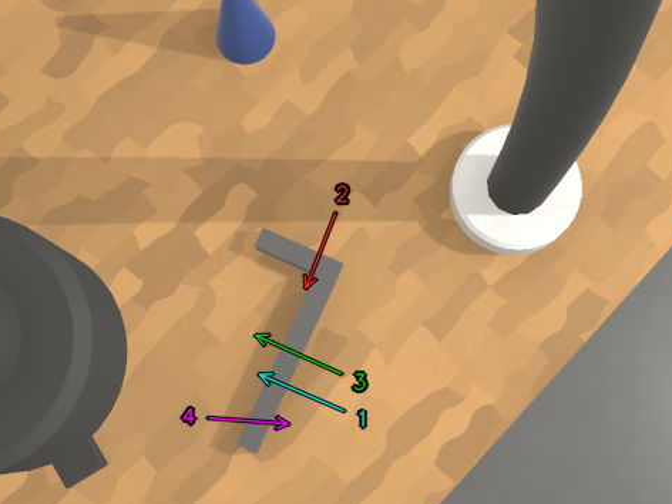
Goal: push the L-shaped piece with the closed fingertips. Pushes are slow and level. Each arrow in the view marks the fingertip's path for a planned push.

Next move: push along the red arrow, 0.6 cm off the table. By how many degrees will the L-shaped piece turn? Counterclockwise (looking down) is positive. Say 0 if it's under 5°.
0
